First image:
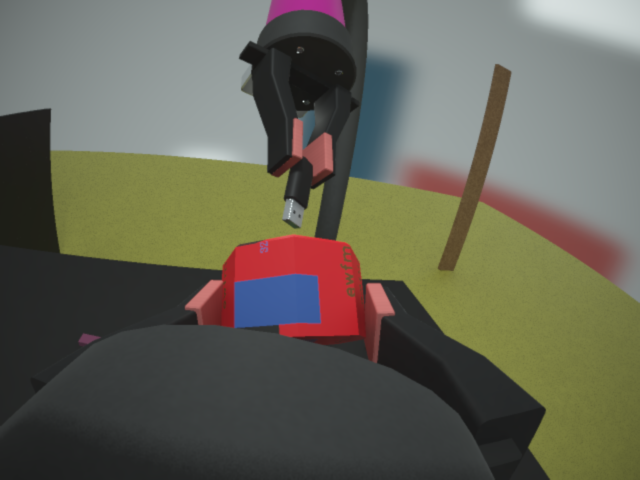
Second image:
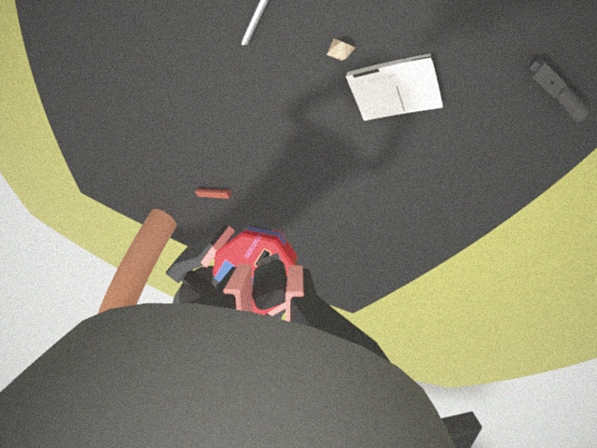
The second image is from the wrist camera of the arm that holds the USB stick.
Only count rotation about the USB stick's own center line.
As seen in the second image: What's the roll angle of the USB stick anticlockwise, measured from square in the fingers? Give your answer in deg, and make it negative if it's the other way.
+22.7
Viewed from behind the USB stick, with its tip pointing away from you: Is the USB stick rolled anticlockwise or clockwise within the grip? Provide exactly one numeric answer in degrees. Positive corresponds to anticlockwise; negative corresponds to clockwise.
+22.7
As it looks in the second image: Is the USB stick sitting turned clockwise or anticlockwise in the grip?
Anticlockwise
